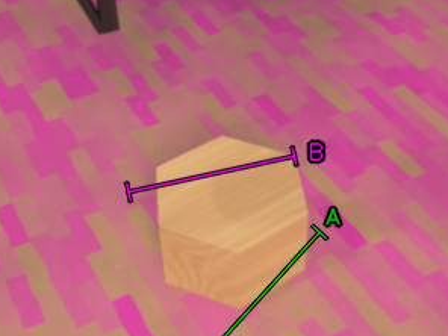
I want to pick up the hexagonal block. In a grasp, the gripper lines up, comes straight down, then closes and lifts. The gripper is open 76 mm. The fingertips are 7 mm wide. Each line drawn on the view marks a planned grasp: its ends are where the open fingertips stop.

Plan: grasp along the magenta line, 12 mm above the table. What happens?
It slips out as the fingers close.
